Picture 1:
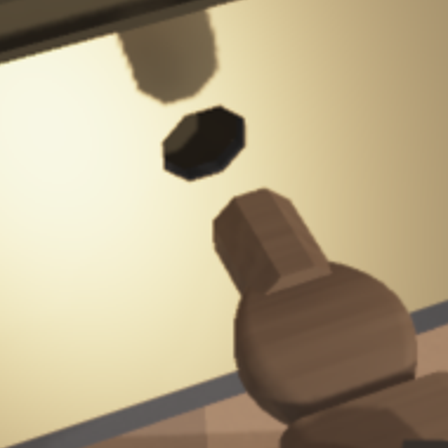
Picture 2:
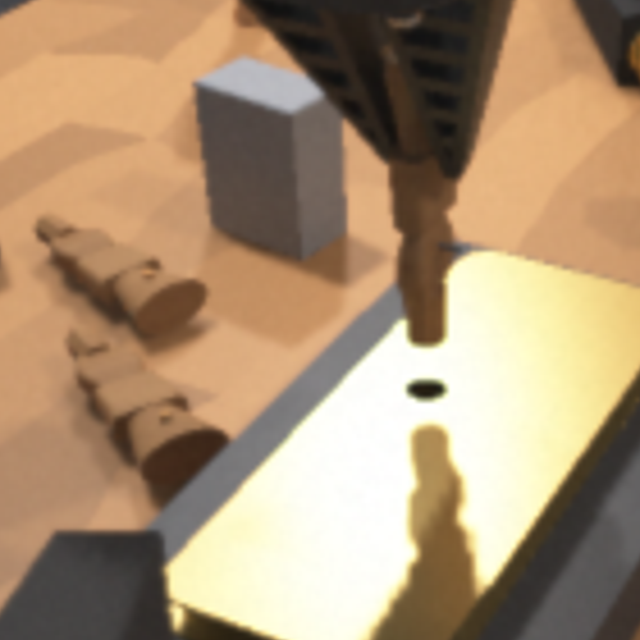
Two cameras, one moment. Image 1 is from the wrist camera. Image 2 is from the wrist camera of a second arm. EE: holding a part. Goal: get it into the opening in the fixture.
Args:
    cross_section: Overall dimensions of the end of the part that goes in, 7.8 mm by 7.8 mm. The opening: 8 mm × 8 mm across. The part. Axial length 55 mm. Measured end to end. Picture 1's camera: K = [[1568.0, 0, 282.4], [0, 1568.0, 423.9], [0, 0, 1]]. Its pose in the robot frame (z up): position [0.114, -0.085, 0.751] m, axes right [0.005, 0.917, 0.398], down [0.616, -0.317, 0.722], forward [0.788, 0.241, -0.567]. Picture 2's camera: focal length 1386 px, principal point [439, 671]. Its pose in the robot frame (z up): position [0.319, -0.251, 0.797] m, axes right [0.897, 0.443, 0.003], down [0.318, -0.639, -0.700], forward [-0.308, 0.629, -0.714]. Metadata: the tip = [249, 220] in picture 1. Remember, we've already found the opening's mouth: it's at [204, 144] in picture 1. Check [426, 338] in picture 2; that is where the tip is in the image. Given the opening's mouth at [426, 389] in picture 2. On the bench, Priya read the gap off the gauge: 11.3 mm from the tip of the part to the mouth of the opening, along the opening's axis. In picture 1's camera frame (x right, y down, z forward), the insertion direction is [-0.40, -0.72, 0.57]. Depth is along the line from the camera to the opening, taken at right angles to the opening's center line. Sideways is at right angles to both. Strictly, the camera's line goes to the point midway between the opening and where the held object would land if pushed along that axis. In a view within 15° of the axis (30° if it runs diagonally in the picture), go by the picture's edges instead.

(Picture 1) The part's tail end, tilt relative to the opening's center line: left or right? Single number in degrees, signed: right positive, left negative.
0
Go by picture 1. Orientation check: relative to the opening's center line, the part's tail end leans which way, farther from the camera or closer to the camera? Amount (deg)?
0°
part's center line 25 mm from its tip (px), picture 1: [366, 416]
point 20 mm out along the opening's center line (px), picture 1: [287, 284]
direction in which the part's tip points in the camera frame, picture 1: [-0.40, -0.72, 0.57]
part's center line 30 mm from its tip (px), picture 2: [425, 188]
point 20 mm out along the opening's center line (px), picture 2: [425, 297]
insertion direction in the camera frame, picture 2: [0.00, 0.70, 0.71]
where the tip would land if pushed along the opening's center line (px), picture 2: [426, 389]
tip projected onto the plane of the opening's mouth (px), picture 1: [204, 144]
